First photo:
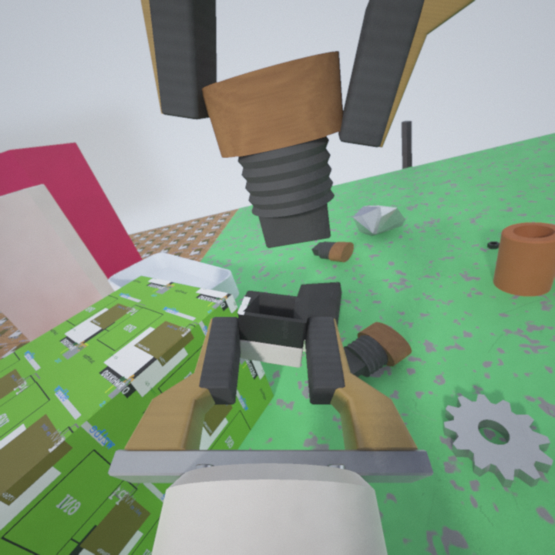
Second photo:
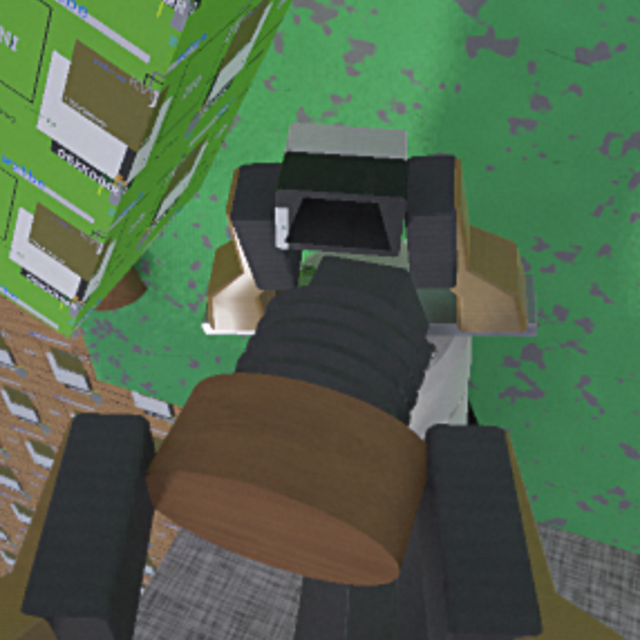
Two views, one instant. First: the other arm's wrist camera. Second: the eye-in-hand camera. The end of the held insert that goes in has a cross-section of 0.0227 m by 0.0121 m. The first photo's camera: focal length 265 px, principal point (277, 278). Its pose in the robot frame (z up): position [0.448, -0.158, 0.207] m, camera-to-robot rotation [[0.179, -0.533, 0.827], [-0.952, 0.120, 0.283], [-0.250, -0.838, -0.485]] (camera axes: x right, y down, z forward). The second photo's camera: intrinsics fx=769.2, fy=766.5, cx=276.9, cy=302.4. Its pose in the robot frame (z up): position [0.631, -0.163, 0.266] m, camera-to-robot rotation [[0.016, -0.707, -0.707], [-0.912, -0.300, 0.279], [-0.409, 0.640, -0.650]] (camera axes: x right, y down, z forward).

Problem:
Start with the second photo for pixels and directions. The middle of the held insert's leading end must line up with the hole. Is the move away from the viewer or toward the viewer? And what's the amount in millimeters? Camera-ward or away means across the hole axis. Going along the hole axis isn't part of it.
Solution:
Away, 8.3 mm
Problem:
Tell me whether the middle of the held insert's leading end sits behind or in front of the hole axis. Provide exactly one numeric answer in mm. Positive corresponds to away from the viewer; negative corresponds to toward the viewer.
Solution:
-8.3
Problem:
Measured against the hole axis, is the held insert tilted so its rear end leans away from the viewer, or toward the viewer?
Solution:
Away
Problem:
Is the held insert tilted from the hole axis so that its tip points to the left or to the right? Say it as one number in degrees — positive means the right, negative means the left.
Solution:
14
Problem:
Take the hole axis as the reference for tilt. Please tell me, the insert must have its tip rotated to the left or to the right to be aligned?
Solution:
To the left.
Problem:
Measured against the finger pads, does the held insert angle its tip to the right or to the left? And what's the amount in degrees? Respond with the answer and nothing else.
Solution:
Right, 19°
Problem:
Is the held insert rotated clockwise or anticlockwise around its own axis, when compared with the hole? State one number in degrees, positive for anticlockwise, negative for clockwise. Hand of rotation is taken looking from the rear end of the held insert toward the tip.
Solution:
6
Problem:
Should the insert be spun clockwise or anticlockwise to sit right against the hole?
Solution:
clockwise
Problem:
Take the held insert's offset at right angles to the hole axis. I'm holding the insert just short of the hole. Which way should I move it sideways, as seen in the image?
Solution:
Left.
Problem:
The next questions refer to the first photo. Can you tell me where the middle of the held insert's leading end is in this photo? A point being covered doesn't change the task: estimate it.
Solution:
(298, 236)
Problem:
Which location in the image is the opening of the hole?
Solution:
(274, 305)
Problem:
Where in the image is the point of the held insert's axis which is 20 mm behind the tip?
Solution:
(288, 181)
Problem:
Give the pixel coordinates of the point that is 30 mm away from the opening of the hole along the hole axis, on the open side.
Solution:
(277, 236)
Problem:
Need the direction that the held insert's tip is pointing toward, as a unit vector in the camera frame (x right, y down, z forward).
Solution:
[0.21, 0.82, 0.54]
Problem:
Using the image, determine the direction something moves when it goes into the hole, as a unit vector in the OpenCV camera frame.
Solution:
[-0.04, 0.84, 0.55]
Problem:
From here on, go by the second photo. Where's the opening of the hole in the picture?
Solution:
(338, 223)
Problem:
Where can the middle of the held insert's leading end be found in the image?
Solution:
(367, 285)
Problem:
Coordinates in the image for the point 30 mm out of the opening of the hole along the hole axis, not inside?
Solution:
(327, 327)
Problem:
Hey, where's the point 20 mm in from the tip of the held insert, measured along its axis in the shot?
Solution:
(330, 370)
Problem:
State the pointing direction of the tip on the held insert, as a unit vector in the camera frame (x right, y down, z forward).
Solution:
[0.36, -0.69, 0.63]
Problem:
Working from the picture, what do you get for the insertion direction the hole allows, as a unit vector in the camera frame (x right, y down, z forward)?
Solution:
[0.13, -0.70, 0.70]
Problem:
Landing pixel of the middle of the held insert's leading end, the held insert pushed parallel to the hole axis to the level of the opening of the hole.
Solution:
(373, 193)
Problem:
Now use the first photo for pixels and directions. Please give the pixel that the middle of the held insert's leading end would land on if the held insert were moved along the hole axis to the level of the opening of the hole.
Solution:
(293, 295)
